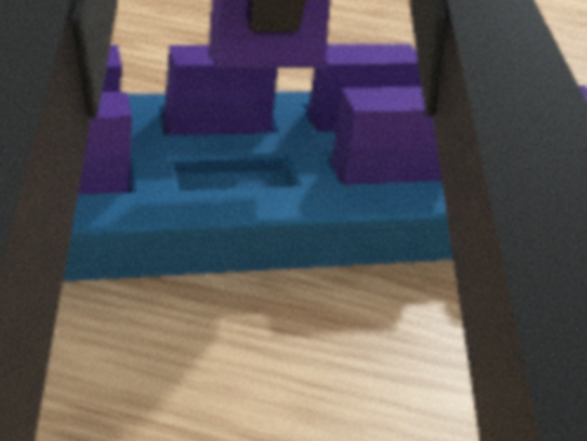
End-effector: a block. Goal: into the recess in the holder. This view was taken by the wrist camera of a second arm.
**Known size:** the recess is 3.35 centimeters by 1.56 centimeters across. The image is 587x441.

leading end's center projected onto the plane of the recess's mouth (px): (256, 150)
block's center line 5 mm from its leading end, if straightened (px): (267, 46)
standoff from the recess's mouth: 29.2 mm
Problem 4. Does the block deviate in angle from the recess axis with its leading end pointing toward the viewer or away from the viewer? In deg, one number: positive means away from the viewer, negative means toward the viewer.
-13
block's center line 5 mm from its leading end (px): (267, 45)
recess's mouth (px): (234, 170)
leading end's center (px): (265, 62)
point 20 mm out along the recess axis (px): (240, 109)
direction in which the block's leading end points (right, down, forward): [-0.07, 0.99, 0.14]
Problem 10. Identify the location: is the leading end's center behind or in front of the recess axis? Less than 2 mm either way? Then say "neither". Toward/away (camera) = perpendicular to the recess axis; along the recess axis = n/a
behind
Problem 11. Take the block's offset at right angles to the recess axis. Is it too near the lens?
No
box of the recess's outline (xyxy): [172, 154, 297, 188]
